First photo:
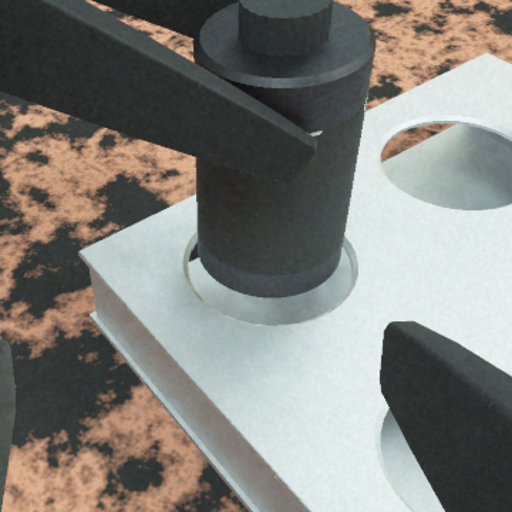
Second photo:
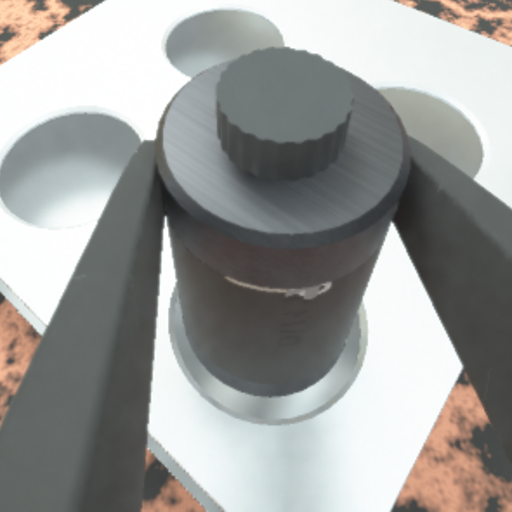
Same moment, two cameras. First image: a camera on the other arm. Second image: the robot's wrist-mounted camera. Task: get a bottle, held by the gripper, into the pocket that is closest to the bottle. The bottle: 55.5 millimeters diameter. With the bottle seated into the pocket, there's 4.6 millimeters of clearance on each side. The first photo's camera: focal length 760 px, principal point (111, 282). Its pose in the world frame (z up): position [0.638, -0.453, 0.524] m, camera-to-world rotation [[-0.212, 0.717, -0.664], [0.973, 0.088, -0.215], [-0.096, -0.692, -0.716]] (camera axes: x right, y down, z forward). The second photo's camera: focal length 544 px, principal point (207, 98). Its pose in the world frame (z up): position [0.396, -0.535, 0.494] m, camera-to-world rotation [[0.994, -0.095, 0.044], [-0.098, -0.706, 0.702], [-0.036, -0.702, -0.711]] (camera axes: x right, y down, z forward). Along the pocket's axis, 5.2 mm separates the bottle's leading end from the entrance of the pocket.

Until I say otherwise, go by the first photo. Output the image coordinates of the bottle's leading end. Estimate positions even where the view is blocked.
(268, 249)
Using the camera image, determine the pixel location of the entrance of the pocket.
(269, 261)
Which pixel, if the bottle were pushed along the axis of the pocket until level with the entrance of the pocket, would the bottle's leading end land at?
(267, 259)
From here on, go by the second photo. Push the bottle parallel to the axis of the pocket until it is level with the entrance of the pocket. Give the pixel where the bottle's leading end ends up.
(263, 316)
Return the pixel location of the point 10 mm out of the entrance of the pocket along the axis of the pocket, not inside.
(267, 301)
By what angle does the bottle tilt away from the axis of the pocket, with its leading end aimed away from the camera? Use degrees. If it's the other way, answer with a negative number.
0
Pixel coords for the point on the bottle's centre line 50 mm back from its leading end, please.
(271, 232)
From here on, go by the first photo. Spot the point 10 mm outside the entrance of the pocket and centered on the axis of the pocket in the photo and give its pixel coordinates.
(270, 243)
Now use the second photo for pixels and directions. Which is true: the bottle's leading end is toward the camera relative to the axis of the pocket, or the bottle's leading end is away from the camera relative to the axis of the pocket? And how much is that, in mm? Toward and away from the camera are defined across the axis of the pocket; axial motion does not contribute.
Toward, 1 mm
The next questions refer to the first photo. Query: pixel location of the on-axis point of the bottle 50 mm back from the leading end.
(275, 146)
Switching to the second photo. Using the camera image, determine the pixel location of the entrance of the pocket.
(266, 313)
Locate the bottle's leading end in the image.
(264, 309)
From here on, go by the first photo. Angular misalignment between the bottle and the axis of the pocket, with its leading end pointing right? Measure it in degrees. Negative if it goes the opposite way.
0
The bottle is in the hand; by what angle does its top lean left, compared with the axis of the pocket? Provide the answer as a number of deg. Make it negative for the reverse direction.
0
